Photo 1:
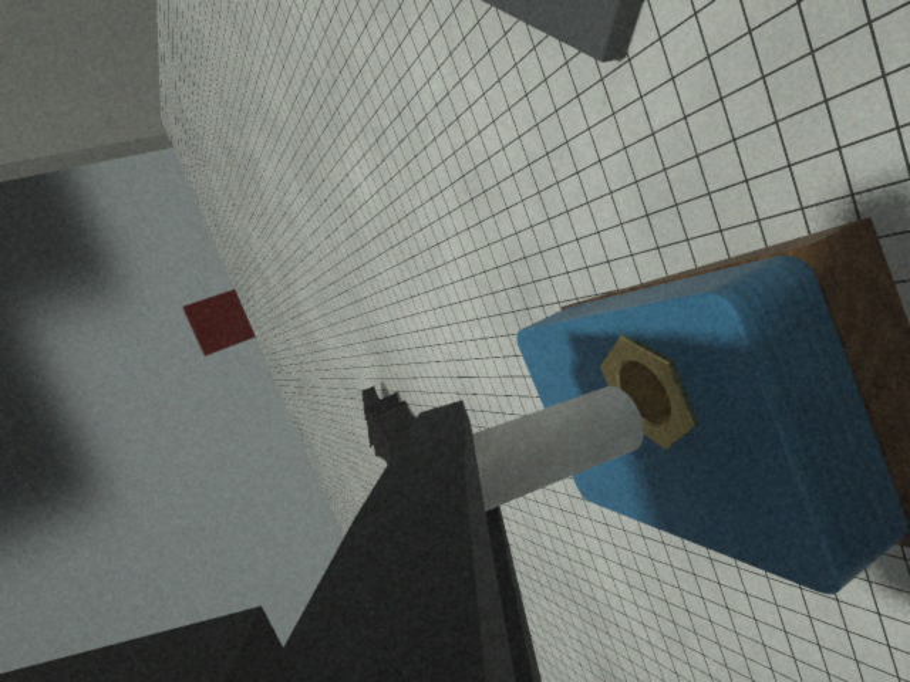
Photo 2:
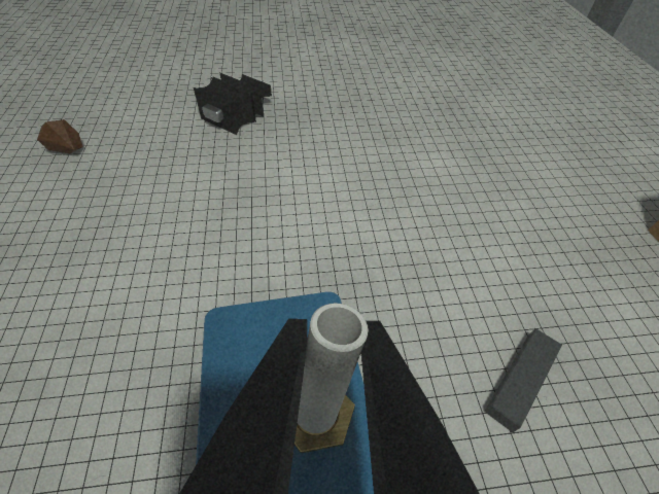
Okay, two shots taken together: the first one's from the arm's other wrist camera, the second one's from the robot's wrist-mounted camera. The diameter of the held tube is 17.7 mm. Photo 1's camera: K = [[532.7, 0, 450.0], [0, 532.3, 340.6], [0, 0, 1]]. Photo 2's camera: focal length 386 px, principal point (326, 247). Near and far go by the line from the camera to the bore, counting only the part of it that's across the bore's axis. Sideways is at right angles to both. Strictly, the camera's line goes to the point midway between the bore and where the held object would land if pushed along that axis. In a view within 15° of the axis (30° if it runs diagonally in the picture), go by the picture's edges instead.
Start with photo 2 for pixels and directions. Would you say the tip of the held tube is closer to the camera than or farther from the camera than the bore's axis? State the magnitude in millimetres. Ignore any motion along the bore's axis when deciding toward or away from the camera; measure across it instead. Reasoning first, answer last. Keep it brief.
Photo 2: leading end at (315, 410), bore at (316, 411)
Photo 1: leading end at (619, 418), bore at (642, 393)
Let g be the gap along the axis, d the offset away from photo 2's camera, and s the offset to the right in photo 2
s ≈ -0.2 mm
In photo 2 it looks 0.3 mm out along the axis: 0.41 g + 0.91 d = 0.3
In photo 1 it looks 8.3 mm out along the axis: 0.84 g + 0.49 d - 0.24 s = 8.3
Solving: g = 13.1 mm, d = -5.6 mm
So: Closer, 5.6 mm
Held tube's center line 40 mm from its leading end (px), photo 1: (485, 469)
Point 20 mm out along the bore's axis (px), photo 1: (586, 424)
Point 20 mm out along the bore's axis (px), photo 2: (315, 389)
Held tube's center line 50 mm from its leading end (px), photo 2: (335, 340)
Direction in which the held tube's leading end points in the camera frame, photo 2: [-0.14, 0.73, 0.67]
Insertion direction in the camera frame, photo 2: [0.00, 0.74, 0.68]
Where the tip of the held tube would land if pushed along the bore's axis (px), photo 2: (316, 424)
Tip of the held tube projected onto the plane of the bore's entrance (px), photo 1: (657, 397)

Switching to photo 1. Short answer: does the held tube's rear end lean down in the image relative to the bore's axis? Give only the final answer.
No
